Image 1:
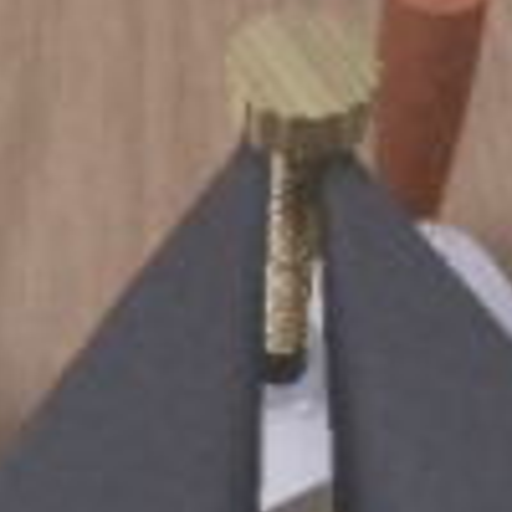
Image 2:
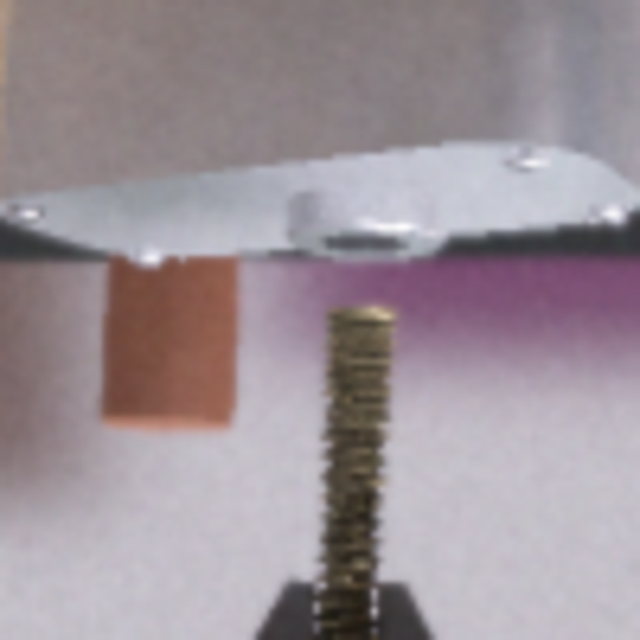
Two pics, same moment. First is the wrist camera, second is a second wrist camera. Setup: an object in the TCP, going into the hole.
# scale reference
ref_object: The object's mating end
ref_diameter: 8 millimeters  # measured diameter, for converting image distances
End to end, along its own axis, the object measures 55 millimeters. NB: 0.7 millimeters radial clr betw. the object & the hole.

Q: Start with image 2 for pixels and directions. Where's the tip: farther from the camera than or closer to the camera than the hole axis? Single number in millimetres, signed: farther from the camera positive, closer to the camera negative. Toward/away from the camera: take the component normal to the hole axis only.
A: -0.1
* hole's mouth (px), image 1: (279, 358)
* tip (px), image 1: (281, 331)
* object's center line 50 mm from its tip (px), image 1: (300, 92)
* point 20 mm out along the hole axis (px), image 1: (282, 280)
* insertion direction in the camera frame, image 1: [-0.02, 0.76, 0.65]
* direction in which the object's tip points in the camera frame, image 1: [-0.05, 0.78, 0.62]
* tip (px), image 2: (361, 311)
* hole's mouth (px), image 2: (364, 243)
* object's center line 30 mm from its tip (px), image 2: (347, 596)
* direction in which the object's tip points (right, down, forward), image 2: [0.05, -0.99, 0.11]
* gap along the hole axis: 7.3 mm
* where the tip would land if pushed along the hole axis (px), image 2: (363, 243)
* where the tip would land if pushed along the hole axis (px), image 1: (280, 359)
